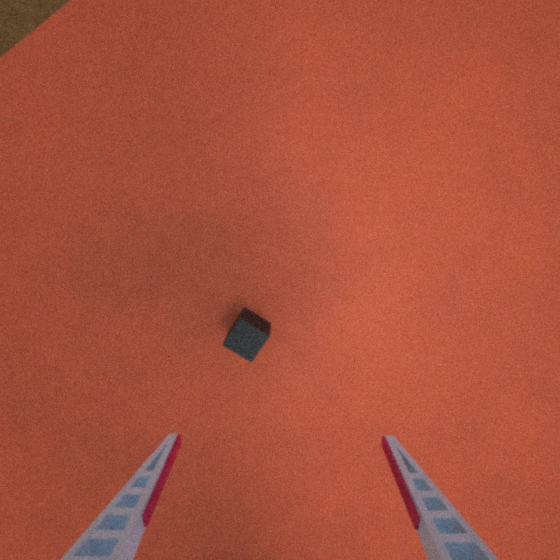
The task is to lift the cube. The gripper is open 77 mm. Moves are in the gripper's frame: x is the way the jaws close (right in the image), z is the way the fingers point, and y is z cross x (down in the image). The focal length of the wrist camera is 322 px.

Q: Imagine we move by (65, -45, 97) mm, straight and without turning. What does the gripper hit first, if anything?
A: The table

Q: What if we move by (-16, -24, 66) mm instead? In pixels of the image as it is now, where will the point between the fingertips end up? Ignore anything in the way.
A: (252, 317)

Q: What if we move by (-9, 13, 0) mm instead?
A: (259, 466)

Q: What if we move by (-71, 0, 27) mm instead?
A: (129, 396)

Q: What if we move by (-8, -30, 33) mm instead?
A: (265, 332)

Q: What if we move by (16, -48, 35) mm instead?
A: (317, 293)

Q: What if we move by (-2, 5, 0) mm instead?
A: (276, 450)

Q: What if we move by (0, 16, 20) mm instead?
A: (281, 435)
